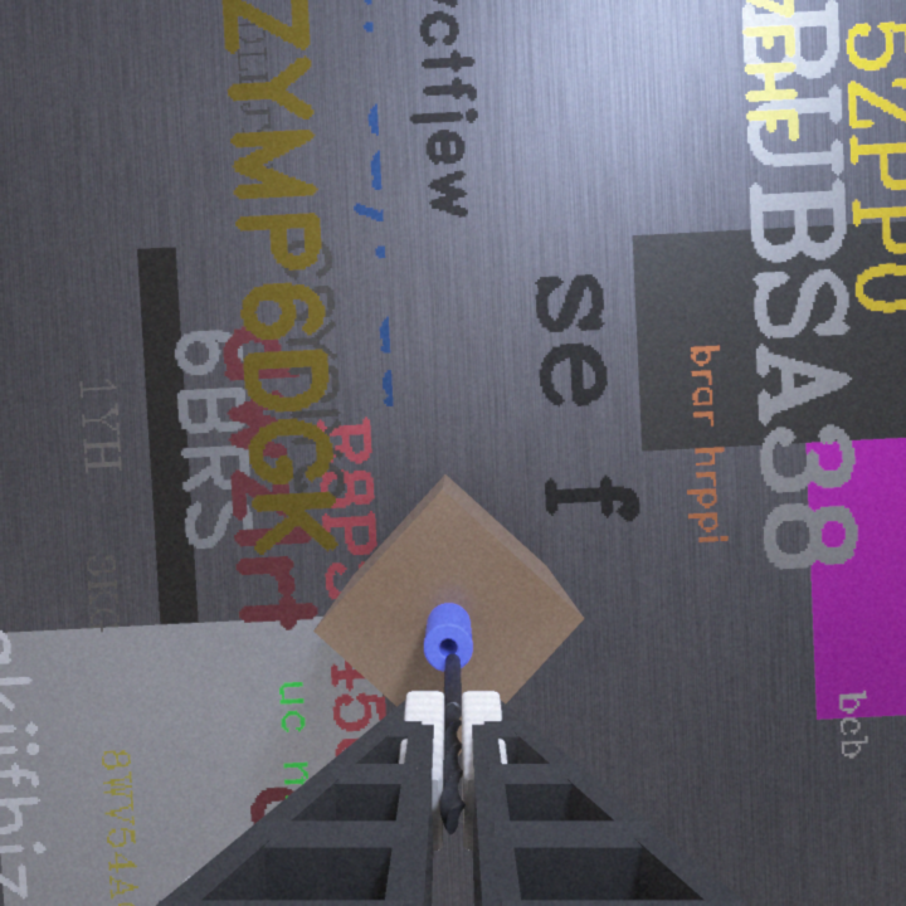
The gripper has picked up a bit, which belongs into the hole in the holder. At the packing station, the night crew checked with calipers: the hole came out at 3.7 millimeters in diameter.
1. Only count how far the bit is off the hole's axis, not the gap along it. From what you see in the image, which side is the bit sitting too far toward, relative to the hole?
The right

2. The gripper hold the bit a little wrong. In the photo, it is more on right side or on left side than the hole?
Right side

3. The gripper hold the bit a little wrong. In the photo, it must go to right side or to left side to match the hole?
Left side

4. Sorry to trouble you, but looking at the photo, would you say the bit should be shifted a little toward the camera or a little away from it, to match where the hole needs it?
toward

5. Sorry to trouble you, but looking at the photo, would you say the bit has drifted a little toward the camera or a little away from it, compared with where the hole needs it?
away
